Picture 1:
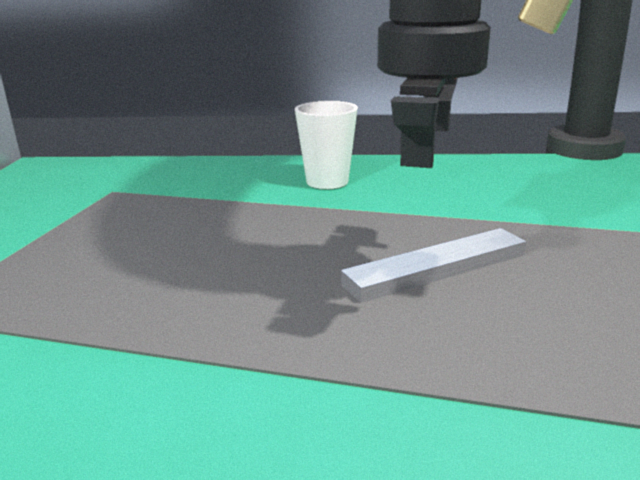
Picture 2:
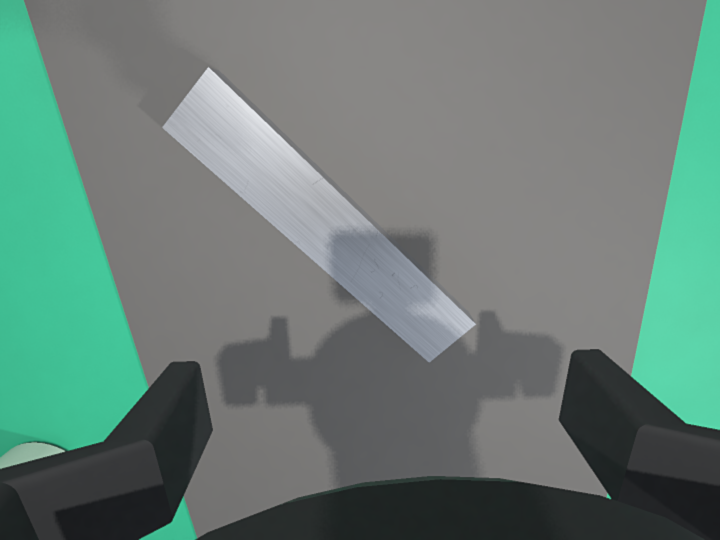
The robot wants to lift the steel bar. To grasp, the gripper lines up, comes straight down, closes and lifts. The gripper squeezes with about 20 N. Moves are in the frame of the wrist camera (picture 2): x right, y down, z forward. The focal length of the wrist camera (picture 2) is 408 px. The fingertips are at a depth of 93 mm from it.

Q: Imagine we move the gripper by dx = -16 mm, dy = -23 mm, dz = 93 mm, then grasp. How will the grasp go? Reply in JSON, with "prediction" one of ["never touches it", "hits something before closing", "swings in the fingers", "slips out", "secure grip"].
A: {"prediction": "hits something before closing"}
